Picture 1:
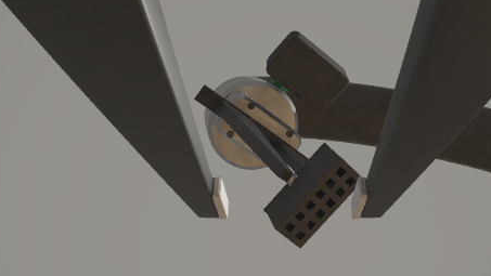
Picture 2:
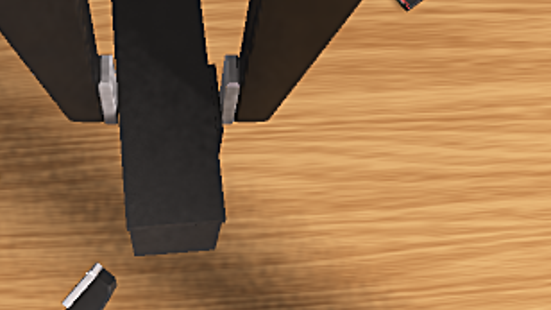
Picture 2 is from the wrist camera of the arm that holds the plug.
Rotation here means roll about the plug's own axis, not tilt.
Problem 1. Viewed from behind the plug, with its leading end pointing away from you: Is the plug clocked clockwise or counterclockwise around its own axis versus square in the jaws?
counterclockwise

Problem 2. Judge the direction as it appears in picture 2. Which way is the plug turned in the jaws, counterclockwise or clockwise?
counterclockwise

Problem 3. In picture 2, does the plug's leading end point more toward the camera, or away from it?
away

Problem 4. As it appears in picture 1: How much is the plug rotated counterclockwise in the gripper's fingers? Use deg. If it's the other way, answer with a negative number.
-5

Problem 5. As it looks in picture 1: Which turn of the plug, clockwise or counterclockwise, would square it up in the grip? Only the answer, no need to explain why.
counterclockwise
